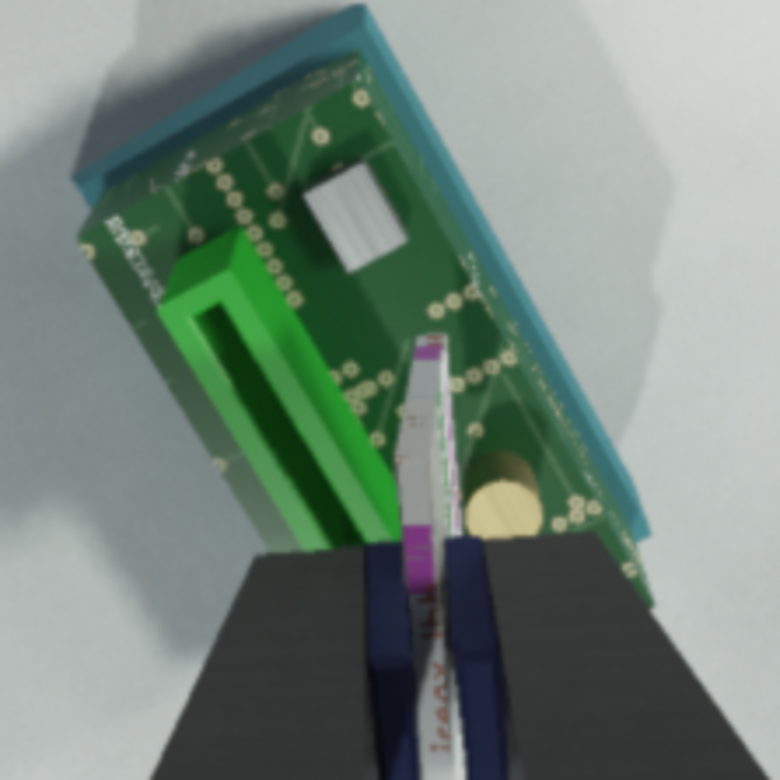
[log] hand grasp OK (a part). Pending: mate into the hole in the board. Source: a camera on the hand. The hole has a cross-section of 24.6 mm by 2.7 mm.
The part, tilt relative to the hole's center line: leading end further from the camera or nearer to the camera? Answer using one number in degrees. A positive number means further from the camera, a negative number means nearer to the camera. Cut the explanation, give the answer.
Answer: 4
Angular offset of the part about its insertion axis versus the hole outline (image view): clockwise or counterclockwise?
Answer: clockwise
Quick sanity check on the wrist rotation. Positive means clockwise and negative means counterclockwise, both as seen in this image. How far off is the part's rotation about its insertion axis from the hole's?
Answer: 24°
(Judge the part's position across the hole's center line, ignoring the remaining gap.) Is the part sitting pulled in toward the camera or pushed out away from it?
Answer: Pushed out away from the camera, 1.9 mm.
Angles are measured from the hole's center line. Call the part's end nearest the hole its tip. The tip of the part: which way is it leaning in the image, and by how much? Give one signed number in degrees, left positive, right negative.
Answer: -4°
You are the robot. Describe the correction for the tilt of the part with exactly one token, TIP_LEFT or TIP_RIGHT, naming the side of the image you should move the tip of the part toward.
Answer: TIP_LEFT
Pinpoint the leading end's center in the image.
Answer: (443, 482)
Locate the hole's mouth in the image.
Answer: (282, 437)
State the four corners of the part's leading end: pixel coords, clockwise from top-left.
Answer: (417, 334), (445, 333), (468, 625), (441, 626)
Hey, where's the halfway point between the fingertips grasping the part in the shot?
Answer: (427, 597)
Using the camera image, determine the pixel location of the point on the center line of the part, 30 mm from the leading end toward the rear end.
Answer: (428, 634)
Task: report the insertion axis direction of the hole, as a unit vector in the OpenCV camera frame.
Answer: [0.10, -0.30, 0.95]
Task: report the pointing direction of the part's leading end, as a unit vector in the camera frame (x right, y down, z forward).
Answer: [0.17, -0.23, 0.96]
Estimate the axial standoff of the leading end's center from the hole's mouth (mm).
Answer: 3.8 mm
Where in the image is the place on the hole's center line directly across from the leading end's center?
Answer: (280, 455)
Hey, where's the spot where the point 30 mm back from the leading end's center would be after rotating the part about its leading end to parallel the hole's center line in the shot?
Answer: (461, 669)
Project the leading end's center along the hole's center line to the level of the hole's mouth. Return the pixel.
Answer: (441, 464)
